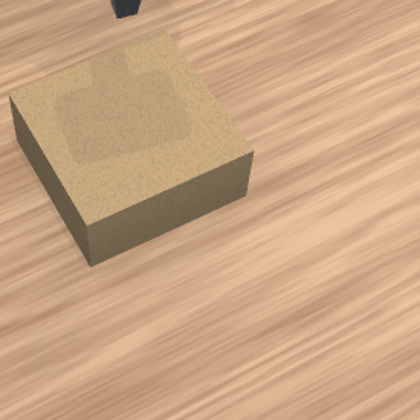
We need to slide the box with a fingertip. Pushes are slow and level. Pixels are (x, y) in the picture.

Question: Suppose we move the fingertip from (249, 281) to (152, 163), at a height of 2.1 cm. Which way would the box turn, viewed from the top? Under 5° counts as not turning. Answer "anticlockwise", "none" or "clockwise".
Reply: none
